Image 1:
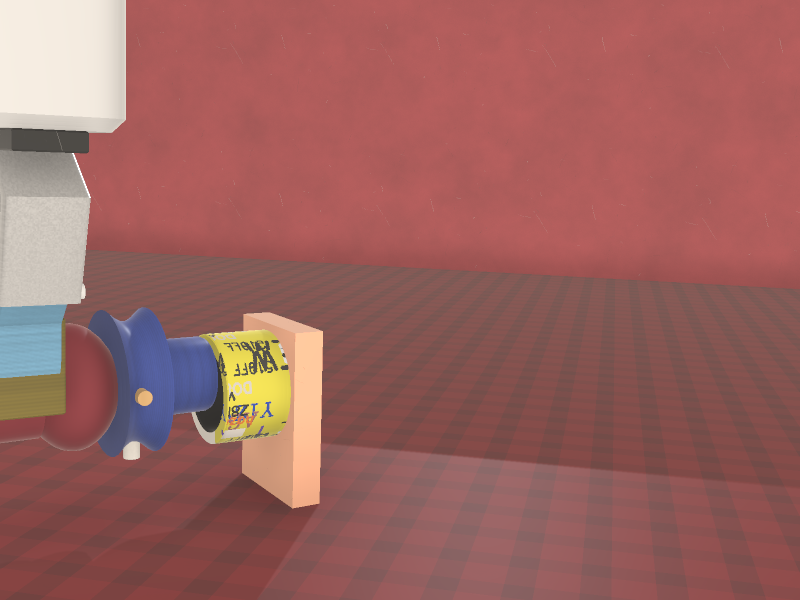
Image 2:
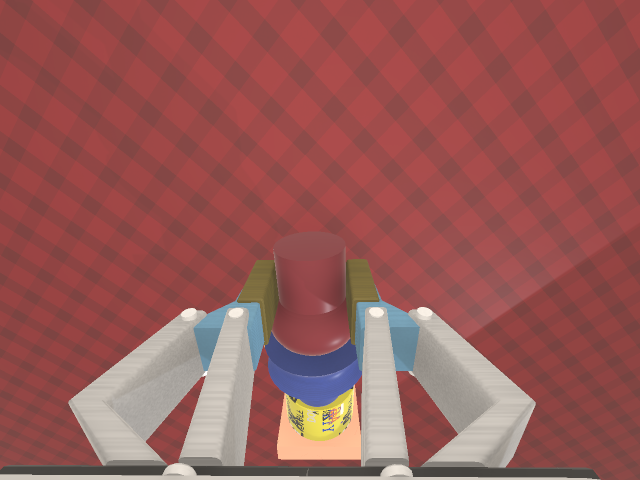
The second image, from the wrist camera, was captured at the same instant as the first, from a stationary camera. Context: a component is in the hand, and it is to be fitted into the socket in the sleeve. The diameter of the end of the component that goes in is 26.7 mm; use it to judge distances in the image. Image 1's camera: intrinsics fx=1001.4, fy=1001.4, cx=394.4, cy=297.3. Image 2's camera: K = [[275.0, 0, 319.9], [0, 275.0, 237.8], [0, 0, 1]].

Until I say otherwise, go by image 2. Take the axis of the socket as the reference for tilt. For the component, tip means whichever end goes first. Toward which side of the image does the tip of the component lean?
Right
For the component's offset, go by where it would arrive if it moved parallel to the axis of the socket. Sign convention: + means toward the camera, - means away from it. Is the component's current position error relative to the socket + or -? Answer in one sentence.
The error is +.
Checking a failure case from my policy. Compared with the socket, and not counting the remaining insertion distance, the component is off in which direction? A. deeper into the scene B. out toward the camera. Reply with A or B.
B
